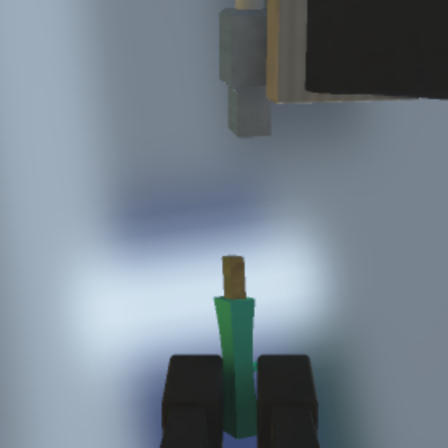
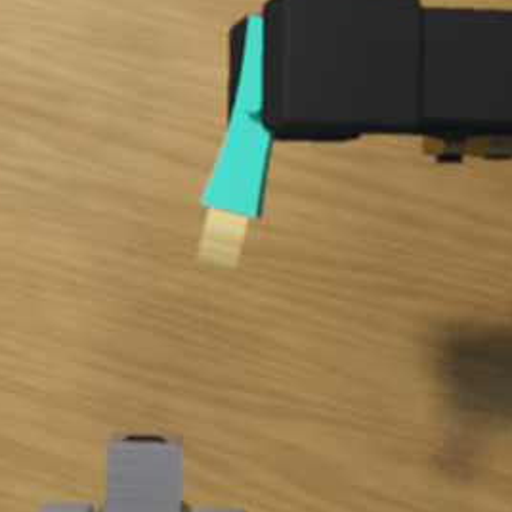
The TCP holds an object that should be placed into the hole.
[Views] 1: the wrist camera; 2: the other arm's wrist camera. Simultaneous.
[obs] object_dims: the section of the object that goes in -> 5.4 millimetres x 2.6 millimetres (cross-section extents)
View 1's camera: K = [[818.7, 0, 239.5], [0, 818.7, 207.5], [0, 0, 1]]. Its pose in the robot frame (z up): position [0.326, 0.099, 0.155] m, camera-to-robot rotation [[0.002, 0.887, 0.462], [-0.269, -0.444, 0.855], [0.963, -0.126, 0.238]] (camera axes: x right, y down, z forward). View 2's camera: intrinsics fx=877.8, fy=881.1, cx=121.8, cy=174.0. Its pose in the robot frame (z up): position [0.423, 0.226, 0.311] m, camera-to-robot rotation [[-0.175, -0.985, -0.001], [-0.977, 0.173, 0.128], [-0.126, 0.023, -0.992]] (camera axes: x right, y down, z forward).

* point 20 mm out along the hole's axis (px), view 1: [248, 230]
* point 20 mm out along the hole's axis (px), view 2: [147, 285]
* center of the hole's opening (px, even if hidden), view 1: [249, 133]
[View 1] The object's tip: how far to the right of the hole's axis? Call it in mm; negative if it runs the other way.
-3.4
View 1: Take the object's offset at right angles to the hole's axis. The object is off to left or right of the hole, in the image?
Left
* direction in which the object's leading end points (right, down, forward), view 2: [-0.26, 0.97, -0.01]
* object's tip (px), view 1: [231, 256]
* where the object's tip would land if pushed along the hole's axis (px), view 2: [213, 430]
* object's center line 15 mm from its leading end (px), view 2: [244, 162]
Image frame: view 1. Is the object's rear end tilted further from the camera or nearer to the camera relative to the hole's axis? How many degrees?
13° nearer
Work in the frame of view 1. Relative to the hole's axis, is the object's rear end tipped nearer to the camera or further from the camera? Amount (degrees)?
13° nearer
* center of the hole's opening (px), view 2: [145, 438]
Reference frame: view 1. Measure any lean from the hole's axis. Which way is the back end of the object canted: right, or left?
It's canted right.
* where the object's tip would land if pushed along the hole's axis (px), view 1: [231, 144]
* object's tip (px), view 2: [216, 267]
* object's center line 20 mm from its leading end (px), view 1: [237, 358]
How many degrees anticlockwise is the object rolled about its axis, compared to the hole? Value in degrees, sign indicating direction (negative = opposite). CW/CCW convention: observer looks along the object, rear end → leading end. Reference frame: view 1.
-15
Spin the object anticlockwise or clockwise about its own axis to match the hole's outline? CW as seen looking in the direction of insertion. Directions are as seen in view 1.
anticlockwise
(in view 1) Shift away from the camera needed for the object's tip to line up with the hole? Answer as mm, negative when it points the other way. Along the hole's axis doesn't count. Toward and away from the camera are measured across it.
10.1
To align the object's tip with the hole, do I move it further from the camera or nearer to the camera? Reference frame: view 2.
nearer
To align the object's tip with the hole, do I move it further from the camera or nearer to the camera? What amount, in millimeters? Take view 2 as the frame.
5.4 mm nearer
